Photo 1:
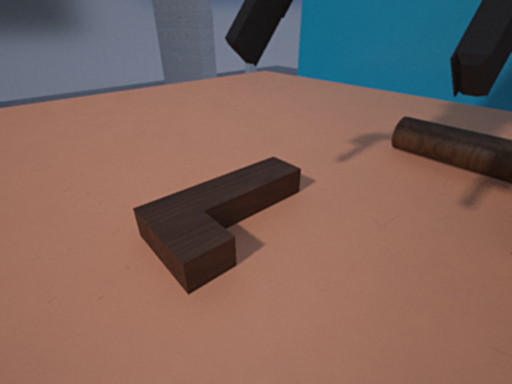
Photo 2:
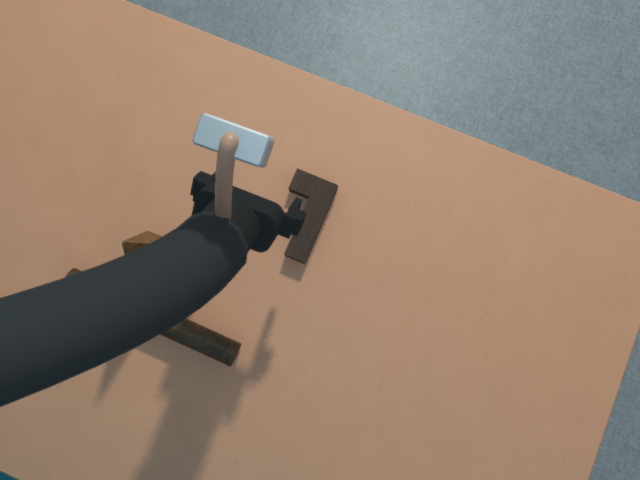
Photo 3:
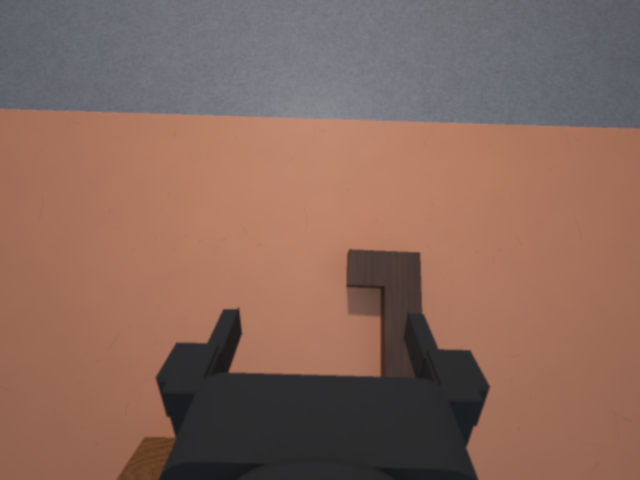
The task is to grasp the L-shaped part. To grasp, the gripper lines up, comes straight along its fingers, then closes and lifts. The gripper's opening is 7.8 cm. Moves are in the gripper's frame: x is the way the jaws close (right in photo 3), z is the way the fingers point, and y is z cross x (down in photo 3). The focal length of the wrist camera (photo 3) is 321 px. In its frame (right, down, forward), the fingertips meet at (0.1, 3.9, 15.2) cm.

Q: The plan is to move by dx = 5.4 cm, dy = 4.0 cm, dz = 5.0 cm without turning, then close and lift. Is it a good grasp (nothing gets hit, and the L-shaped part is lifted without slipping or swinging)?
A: No.
